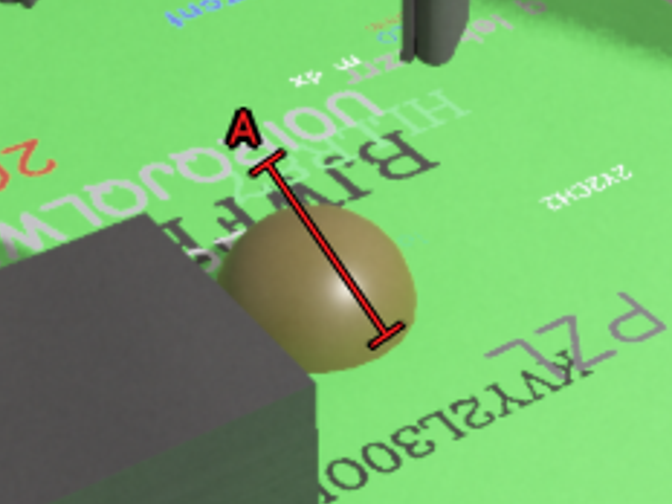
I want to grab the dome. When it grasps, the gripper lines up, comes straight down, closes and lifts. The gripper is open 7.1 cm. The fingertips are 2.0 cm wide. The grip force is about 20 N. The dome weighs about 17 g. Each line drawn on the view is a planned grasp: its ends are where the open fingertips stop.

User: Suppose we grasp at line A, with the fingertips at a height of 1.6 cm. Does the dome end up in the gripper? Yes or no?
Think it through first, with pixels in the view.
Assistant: Open fingertips: (267, 163) and (386, 335)
Way in: clear.
The fingers overlap it by 0.8 cm from their tips.
They meet a corner or a slope.
That's too steep for friction to hold.
Answer: No
